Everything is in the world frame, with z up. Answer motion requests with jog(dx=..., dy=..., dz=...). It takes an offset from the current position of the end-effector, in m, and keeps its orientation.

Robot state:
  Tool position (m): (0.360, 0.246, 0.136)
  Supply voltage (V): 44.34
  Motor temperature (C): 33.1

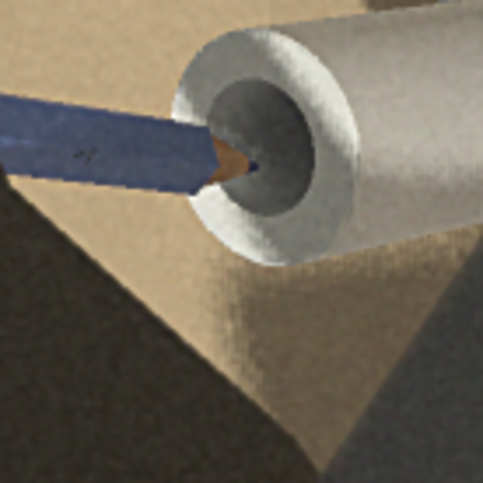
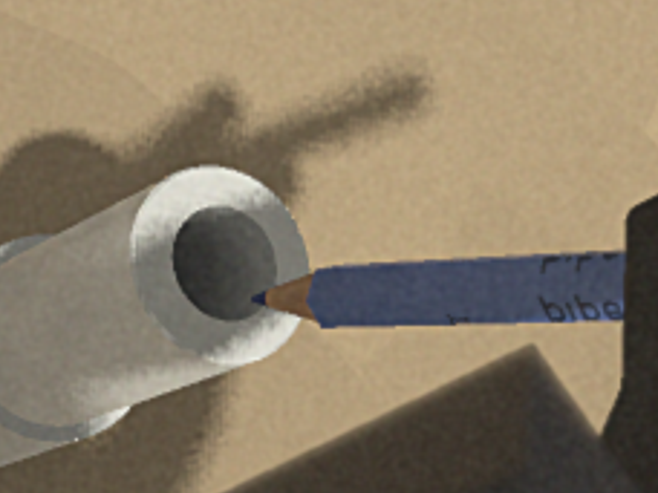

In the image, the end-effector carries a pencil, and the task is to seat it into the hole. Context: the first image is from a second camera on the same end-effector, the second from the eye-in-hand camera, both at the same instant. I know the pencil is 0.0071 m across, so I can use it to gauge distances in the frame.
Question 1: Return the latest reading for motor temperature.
33.1 C
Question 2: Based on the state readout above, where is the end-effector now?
(0.360, 0.246, 0.136)
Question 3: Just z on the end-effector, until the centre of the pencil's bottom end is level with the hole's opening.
jog(dx=0.000, dy=0.000, dz=-0.007)
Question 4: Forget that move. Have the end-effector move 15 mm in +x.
jog(dx=0.015, dy=0.000, dz=0.000)
